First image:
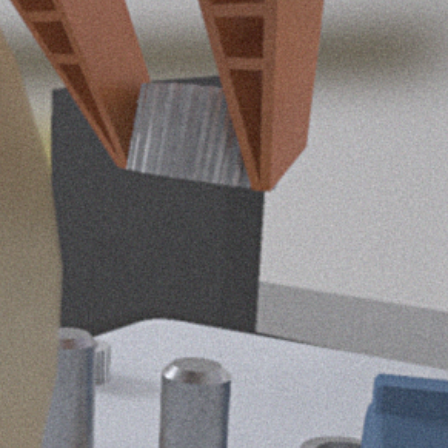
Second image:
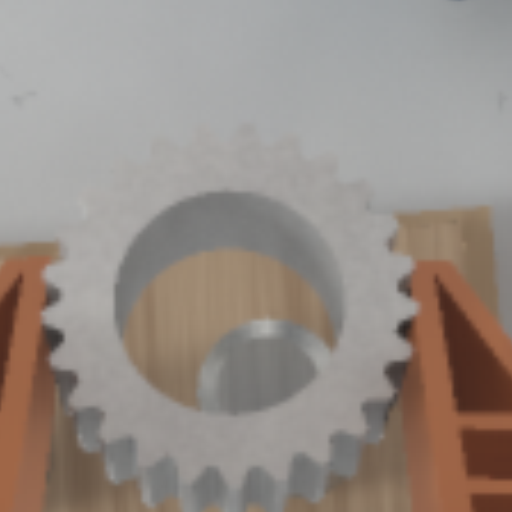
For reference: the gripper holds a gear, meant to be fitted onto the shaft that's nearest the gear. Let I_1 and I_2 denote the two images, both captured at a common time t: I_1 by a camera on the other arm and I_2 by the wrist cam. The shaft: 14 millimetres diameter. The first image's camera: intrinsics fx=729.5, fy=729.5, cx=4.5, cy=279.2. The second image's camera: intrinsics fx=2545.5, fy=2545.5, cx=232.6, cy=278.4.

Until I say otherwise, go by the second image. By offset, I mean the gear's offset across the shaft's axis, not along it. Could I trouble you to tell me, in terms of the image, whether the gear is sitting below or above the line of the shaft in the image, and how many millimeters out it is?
Below, 2.1 mm
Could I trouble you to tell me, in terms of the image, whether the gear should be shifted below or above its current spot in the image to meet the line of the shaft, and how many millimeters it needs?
Above, 2.1 mm
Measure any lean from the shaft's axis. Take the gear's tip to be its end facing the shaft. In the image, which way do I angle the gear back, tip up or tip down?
Tip up
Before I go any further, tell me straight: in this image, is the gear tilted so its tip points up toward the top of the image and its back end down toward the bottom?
No
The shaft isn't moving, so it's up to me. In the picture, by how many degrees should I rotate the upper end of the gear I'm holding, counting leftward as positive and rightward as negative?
6°
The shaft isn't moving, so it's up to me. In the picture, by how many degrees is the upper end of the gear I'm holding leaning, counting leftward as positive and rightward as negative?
-6°
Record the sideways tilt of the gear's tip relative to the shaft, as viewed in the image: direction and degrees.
Left, 6°
